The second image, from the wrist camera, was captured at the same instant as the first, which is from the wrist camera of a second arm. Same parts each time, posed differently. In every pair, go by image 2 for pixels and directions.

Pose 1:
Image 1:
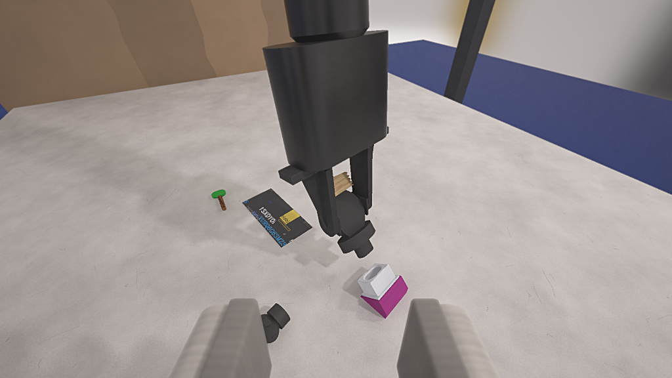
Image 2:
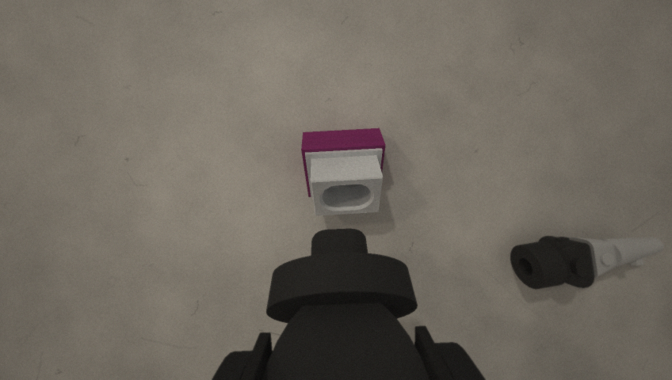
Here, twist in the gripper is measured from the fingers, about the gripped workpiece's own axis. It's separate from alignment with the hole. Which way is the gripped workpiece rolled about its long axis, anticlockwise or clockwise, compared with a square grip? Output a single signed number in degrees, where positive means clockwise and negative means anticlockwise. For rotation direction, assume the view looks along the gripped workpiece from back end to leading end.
0

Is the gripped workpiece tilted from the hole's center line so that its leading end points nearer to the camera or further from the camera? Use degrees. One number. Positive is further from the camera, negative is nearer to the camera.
0

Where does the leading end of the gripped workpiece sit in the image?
(338, 238)

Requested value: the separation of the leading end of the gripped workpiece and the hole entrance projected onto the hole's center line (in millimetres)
17 mm

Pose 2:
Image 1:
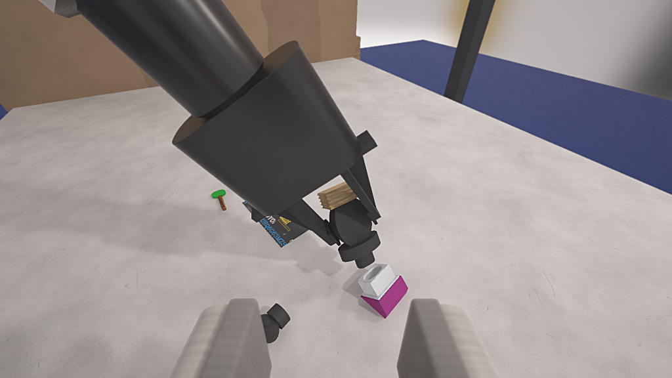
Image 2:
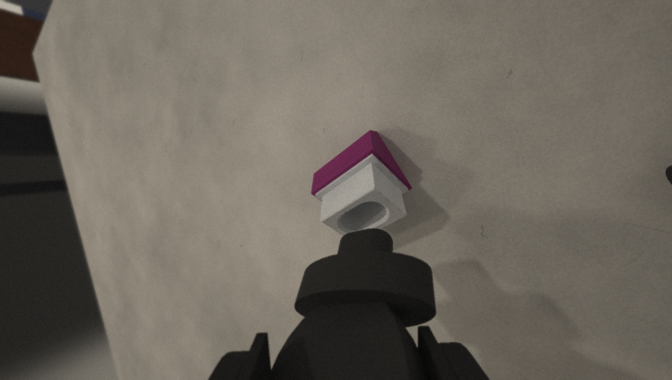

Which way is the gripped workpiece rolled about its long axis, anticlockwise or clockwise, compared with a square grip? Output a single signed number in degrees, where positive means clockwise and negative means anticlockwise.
-29

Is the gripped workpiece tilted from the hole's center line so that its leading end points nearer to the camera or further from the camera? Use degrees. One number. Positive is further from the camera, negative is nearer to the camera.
1

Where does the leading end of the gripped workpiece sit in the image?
(366, 240)

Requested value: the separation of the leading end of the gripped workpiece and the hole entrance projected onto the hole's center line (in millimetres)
11 mm

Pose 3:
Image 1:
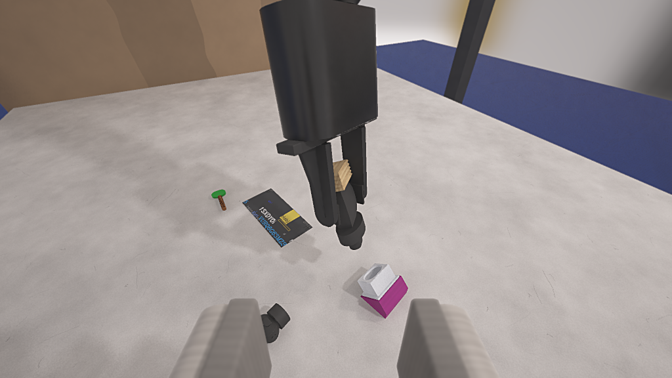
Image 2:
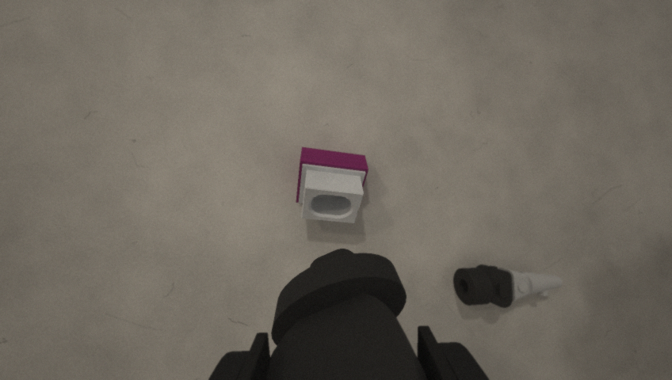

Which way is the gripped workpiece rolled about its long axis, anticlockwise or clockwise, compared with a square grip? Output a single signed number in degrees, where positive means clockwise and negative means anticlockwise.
-22

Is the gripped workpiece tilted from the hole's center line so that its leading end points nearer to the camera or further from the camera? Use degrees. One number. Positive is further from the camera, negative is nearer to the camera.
18

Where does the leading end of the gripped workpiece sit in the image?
(333, 264)

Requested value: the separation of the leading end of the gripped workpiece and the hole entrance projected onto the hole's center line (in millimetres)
28 mm

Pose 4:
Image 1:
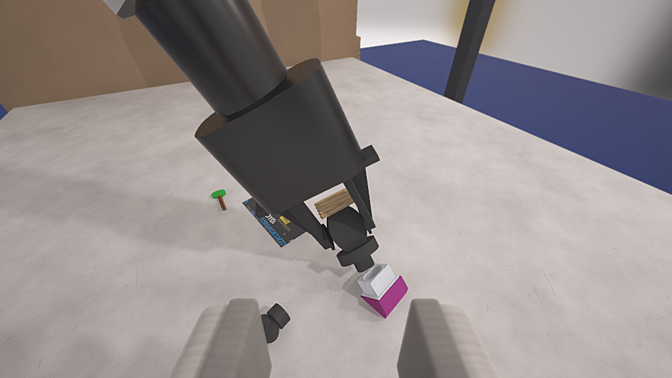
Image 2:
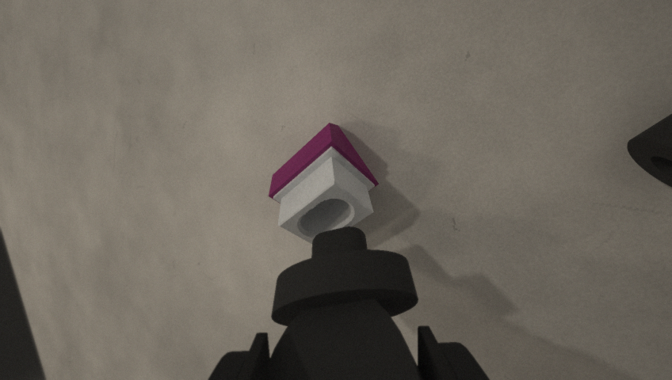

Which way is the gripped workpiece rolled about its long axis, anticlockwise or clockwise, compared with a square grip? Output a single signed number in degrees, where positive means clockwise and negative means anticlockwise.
-17

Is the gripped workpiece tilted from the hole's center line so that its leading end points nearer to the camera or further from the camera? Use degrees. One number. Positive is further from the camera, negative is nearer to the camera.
-3

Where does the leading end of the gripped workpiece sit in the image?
(338, 238)

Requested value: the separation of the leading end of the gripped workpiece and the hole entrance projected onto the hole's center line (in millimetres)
4 mm

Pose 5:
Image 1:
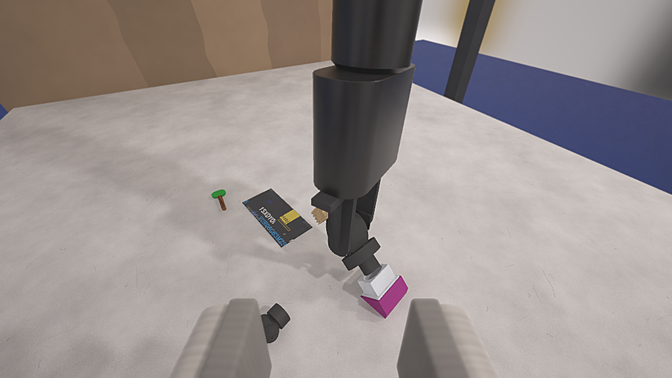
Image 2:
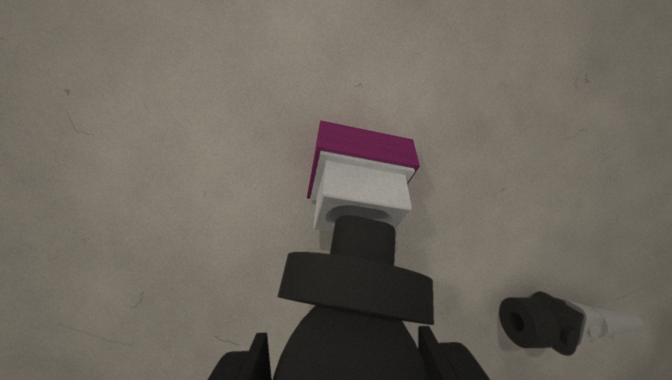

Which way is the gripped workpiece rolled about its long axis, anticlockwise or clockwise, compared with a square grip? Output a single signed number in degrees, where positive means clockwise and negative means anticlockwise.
13

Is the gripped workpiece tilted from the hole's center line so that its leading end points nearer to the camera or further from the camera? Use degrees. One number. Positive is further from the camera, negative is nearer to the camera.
-11

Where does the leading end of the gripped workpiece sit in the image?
(365, 224)

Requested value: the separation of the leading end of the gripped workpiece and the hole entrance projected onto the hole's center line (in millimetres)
3 mm

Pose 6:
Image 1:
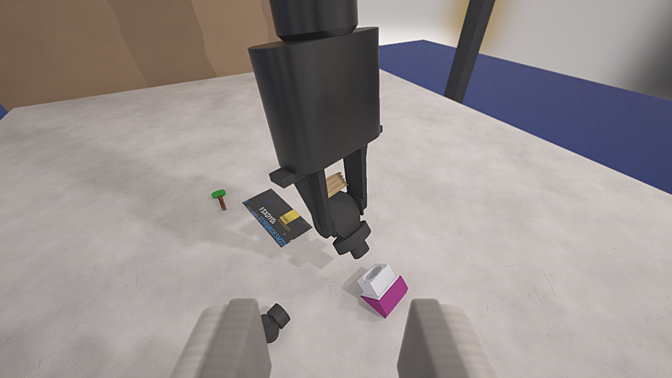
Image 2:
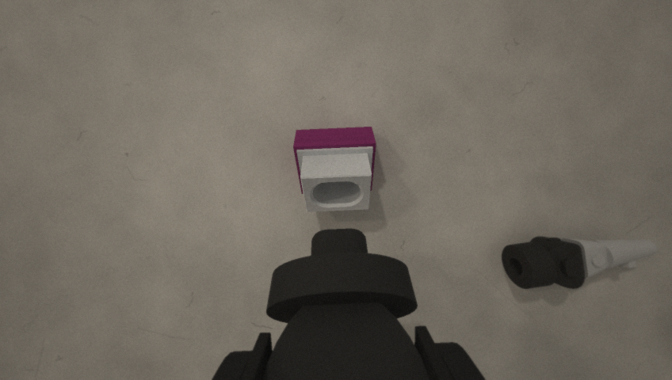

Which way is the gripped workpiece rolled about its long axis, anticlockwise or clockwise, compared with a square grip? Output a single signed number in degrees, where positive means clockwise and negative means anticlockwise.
0

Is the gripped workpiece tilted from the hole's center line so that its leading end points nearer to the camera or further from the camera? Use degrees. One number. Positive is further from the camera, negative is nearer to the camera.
0

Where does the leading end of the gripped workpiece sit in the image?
(338, 238)

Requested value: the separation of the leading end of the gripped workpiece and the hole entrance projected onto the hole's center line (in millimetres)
19 mm
